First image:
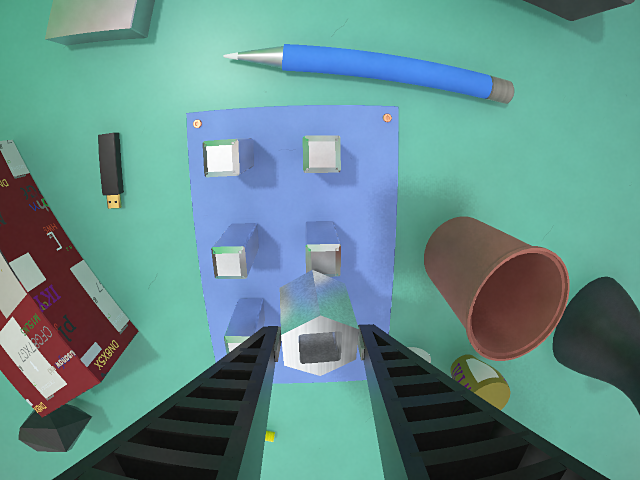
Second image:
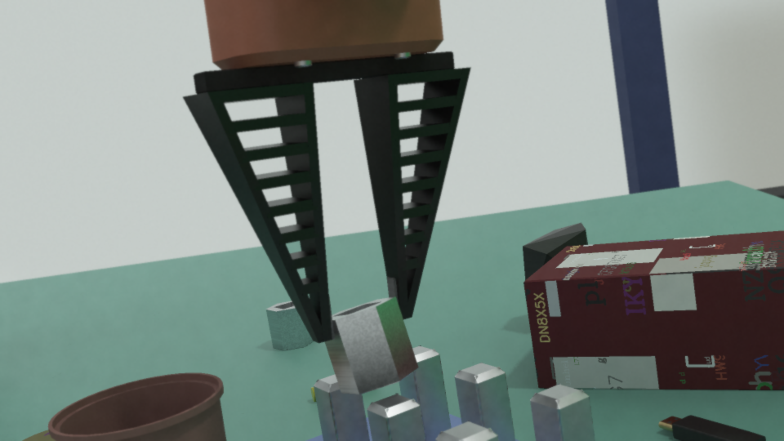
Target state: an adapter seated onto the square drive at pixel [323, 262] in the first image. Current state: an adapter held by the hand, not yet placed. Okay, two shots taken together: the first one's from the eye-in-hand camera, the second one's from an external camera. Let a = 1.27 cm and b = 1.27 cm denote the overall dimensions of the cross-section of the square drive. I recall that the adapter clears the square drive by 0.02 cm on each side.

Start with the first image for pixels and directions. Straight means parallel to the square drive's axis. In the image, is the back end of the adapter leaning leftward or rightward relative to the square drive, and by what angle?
Rightward, 3°
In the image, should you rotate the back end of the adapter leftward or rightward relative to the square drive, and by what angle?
Leftward, 3°
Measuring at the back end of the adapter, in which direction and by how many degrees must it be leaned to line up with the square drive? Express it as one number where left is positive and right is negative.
+3°
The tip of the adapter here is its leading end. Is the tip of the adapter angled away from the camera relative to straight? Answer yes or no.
no
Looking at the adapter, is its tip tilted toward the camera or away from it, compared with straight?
toward
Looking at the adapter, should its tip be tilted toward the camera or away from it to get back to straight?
away
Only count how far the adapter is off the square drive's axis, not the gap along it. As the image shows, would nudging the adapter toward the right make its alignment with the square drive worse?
No
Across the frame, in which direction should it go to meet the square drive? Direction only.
right
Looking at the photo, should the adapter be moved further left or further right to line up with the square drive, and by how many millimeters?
Further right, 5.0 mm
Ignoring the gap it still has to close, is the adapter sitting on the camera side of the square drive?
No
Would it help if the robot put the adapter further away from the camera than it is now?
No
